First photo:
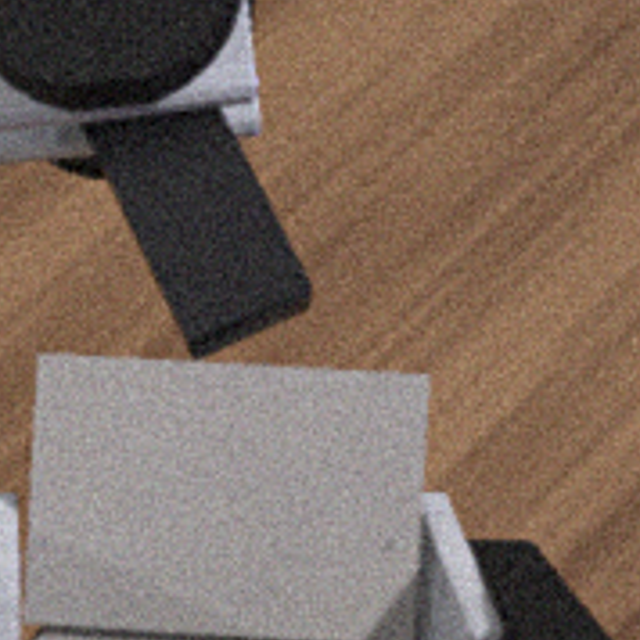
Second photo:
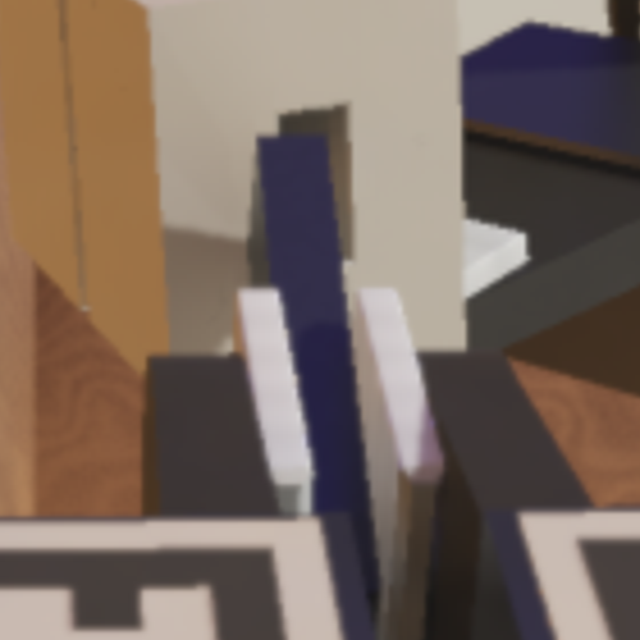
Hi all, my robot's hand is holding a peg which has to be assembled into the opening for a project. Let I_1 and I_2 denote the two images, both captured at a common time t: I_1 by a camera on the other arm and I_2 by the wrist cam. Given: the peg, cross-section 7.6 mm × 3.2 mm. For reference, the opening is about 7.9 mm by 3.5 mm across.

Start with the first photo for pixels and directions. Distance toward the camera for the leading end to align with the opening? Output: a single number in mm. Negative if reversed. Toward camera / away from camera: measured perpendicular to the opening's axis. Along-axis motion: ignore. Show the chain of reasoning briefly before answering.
The first photo: leading end at (254, 328), opening at (233, 363)
The second photo: leading end at (285, 187), opening at (315, 189)
Let g be the gap along the axis, d the offset away from the first photo's camera, and s the offset to the right in the first photo
s ≈ 1.1 mm
In the first photo it looks 2.0 mm out along the axis: 1.0 g = 2.0
In the second photo it looks -1.2 mm out along the axis: 0.46 g - 0.67 d - 0.58 s = -1.2
Solving: g = 2.0 mm, d = 2.2 mm
=> +2.2

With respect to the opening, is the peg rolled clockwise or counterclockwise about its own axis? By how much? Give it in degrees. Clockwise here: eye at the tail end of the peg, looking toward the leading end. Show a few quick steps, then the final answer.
Across its leading end, its midline runs from (199, 353) to (309, 303)
Matched to the opening, that would run from (199, 353) to (309, 303)
So it's rolled about 0°
=> 0°

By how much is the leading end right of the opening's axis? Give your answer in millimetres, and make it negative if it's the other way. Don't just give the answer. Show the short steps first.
Leading end at (254, 328), opening at (233, 363)
Gap along the axis ≈ 2.0 mm
Pushed straight in, it lands at (252, 365)
Its miss has a component of 19.2 px right
Scale that way ≈ 18.13 px/mm
Offset = 19.2 / 18.13 = 1.1 mm
=> +1.1

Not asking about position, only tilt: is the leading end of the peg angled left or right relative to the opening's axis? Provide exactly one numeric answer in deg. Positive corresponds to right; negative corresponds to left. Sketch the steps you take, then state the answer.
Leading end at (254, 328)
10 mm back along its center line: (180, 178)
If it were straight, that would be at (263, 149)
The difference has a component of 82.6 px left
At about 17.66 px/mm, that's 82.6 / 17.66 = 4.7 mm
Its tail end leans asin(4.7 / 10) = 28° that way, so its leading end points right
=> +28

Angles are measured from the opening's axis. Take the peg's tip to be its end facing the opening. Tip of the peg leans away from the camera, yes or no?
No

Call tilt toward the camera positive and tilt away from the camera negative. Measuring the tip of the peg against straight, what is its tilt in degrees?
+18°

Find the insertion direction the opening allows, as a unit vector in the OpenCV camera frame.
[-0.05, 1.00, 0.02]

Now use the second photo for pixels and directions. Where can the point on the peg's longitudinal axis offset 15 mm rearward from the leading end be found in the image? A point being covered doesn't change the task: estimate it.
(311, 439)

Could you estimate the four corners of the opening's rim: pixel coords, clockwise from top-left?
(277, 115), (345, 105), (351, 261), (284, 273)

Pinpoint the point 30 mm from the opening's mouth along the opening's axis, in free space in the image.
(621, 409)

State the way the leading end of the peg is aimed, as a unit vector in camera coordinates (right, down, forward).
[-0.02, -0.71, 0.70]

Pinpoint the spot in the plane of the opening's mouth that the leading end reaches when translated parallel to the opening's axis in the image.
(269, 175)

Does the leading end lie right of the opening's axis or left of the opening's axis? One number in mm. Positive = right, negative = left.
-2.4

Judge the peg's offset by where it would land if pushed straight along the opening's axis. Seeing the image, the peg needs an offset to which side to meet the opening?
The right
